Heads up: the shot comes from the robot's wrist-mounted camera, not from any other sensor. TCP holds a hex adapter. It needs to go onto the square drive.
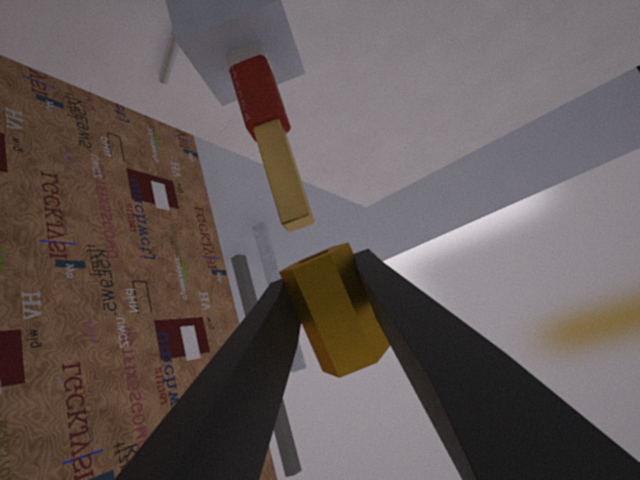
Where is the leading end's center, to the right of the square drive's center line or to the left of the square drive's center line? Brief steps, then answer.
Leading end at x=313, y=256, square drive at x=299, y=224
Gap along the axis ≈ 12.0 mm
Pushed straight on, it lands at x=302, y=221
Its miss has a component of 3.9 px right
Scale that way ≈ 3.17 px/mm
Offset = 3.9 / 3.17 = 1.2 mm
=> right

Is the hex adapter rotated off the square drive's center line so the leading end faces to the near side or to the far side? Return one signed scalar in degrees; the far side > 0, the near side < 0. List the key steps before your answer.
If it were straight, the hex adapter would be seen about 74° from end-on
It's seen about 94° from end-on
Its back end leans 94 - 74 = 20° to the far side, so its leading end points to the near side
=> -20

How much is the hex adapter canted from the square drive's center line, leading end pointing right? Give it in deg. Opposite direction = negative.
-6

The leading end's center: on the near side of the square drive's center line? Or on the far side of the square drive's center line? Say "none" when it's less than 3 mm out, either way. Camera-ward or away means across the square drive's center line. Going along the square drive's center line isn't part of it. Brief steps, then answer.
Leading end at x=313, y=256, square drive at x=299, y=224
Gap along the axis ≈ 12.0 mm
Pushed straight on, it lands at x=302, y=221
Its miss has a component of 1.8 px to the near side
Scale that way ≈ 1.12 px/mm
Offset = 1.8 / 1.12 = 1.6 mm
=> none
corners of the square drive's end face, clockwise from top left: x=283, y=225, x=308, y=215, x=313, y=223, x=290, y=232
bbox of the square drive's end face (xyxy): [283, 215, 313, 232]
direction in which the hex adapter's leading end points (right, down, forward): [-0.39, -0.92, -0.06]
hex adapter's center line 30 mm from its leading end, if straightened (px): x=343, y=354
